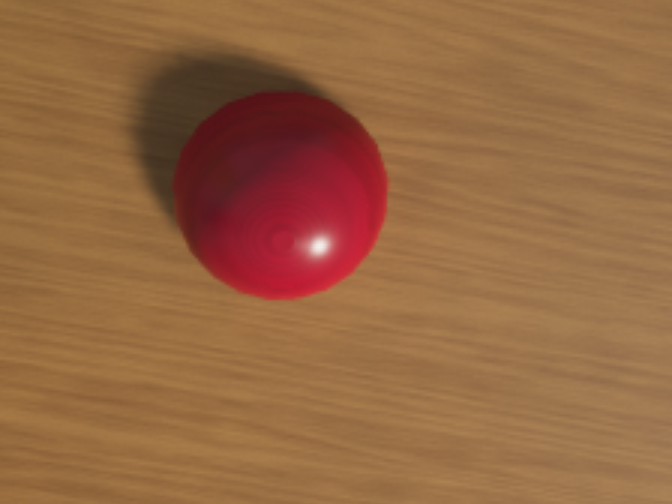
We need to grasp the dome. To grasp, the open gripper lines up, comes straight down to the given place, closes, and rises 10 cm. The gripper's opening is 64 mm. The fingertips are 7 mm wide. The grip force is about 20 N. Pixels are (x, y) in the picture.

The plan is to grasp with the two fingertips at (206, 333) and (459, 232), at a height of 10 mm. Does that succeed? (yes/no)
no
